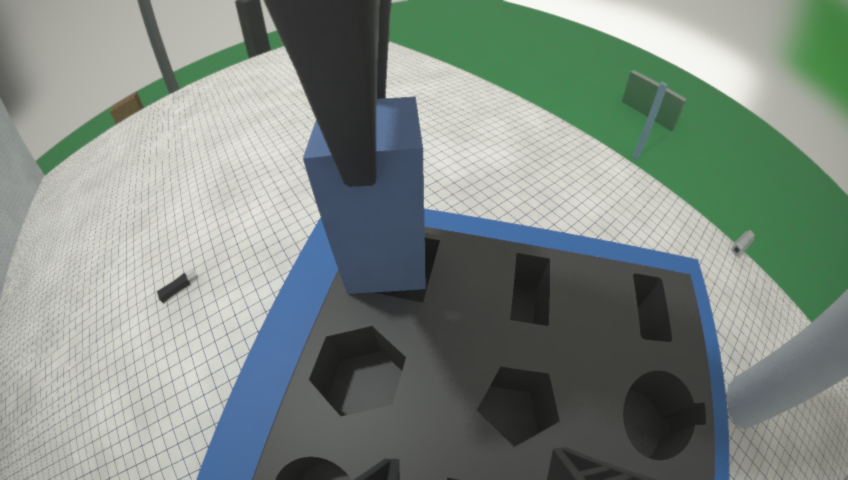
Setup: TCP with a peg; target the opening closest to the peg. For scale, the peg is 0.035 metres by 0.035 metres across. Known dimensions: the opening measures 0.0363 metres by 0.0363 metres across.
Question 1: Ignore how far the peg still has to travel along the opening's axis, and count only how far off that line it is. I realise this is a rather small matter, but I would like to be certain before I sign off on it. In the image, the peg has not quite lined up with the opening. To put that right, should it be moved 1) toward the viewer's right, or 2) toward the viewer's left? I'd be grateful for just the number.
1

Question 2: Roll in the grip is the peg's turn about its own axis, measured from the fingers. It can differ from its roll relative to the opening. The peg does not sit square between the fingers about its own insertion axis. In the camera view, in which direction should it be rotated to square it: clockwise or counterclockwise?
Clockwise

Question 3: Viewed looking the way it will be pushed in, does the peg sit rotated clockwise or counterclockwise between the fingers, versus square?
counterclockwise

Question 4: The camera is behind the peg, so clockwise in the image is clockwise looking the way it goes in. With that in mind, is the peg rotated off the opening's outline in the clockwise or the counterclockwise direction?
It's rotated off in the counterclockwise direction.

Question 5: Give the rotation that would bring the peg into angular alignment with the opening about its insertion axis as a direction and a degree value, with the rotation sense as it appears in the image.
clockwise 18 deg

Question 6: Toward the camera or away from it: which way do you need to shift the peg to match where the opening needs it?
Toward

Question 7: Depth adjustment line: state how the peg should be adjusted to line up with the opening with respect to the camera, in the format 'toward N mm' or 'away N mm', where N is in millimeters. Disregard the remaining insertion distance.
toward 1.9 mm

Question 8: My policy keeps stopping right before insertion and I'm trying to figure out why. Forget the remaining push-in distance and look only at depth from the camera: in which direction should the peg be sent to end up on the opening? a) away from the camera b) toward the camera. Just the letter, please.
b
